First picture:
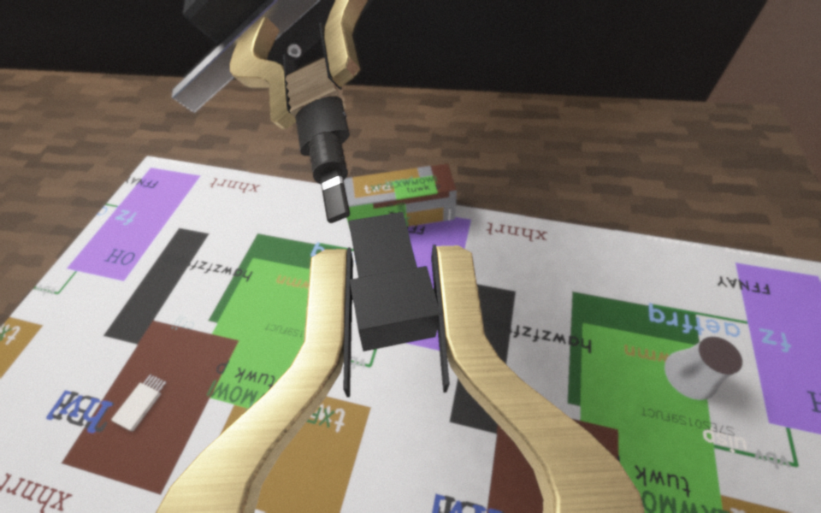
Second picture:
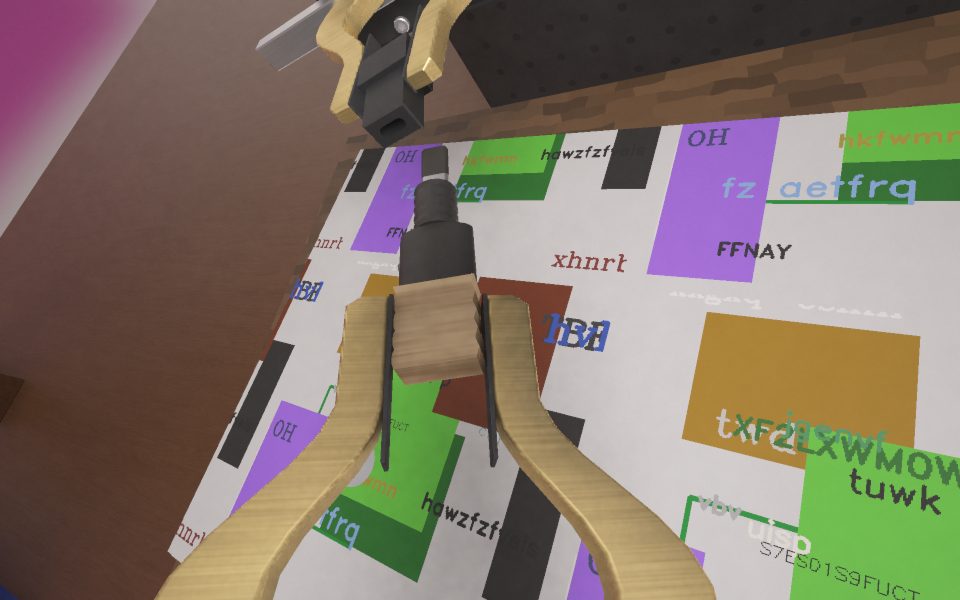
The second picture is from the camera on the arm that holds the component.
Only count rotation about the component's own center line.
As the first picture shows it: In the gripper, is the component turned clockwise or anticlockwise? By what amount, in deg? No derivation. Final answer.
clockwise, 14 degrees
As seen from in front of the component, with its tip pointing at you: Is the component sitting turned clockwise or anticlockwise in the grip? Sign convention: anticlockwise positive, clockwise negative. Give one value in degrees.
-14
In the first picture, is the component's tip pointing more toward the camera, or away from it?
toward
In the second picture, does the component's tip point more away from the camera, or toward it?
away
